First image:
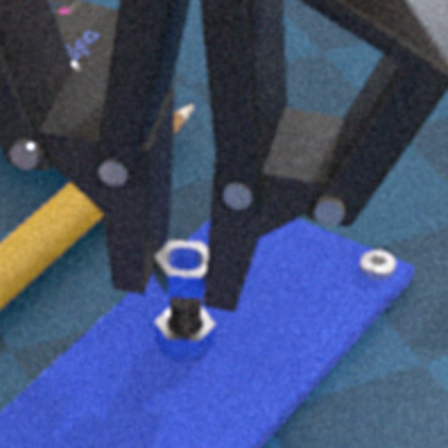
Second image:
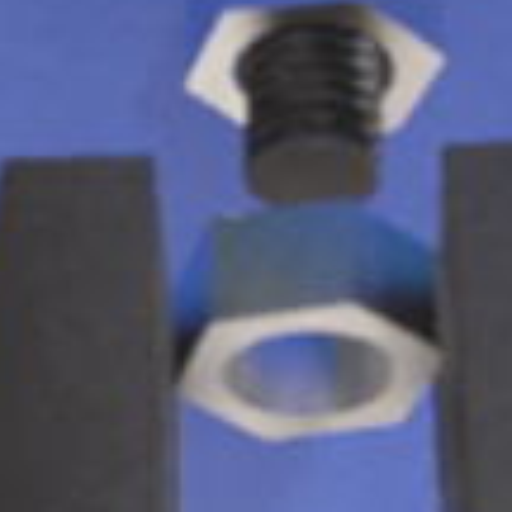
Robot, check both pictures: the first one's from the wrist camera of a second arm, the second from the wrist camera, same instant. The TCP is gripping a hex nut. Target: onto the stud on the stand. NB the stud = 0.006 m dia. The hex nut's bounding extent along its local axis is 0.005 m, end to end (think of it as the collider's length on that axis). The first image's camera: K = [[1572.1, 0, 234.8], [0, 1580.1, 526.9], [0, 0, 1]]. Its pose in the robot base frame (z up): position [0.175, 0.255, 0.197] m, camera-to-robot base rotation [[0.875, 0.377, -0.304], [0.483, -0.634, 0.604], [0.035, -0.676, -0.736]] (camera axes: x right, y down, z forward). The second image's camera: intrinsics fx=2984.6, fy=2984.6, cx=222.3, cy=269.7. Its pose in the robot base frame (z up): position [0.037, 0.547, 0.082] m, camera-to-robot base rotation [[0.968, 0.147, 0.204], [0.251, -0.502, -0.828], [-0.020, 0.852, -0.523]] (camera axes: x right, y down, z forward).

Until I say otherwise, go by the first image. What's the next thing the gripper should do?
It's lined up and straight, so guide it straight on.
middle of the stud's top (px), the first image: [185, 299]
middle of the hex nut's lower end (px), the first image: [184, 281]
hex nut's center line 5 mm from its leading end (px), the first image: [185, 259]
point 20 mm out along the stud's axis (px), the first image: [186, 208]
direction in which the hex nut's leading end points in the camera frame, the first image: [-0.07, 0.67, 0.74]
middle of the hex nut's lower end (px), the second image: [305, 265]
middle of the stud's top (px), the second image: [313, 181]
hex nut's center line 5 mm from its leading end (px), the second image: [309, 372]
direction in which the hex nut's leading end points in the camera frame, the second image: [-0.01, -0.85, 0.53]
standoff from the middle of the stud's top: 4 mm
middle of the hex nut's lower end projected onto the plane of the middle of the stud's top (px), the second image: [305, 180]
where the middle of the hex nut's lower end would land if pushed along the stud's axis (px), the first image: [183, 299]
